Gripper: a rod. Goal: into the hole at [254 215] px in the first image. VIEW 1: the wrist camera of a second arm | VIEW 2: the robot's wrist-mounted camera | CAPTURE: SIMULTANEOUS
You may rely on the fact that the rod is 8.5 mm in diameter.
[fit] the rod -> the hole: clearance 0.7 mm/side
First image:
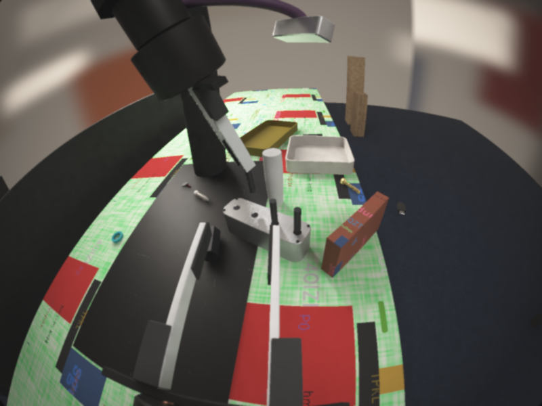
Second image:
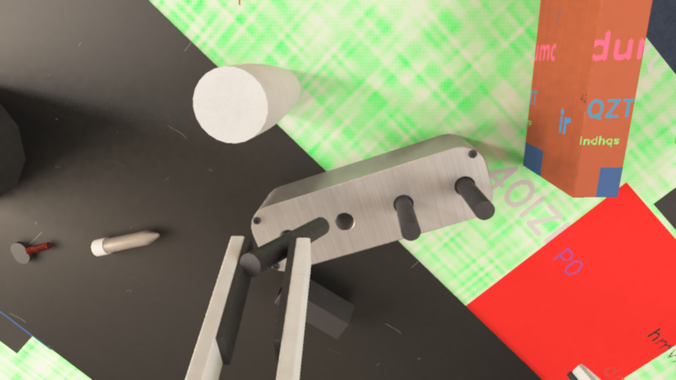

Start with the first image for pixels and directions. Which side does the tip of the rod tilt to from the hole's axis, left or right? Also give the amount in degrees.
right, 3.9°

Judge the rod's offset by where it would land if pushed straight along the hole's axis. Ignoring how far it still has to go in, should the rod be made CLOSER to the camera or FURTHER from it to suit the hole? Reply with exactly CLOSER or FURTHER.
CLOSER

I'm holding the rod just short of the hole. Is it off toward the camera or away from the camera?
It's off away from the camera.

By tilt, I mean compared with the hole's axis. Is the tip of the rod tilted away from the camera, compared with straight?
No

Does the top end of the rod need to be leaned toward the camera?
Yes

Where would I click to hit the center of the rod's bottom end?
x=253, y=192

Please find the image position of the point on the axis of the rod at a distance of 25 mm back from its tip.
x=248, y=173

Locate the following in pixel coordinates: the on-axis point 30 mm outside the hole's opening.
x=251, y=197

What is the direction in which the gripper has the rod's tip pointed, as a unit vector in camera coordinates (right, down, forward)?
[0.20, 0.92, 0.32]

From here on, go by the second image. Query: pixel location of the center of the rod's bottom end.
x=321, y=226

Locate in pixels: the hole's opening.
x=344, y=221

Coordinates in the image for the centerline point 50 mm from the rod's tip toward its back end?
x=258, y=260

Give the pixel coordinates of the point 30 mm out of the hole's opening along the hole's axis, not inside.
x=341, y=245

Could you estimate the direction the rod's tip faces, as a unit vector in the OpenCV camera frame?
[0.40, -0.17, 0.90]

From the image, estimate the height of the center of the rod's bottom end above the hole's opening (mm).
28.3 mm

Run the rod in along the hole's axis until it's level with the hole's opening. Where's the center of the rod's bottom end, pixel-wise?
x=326, y=205

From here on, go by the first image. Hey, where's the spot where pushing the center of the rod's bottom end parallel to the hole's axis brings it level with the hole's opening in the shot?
x=256, y=208
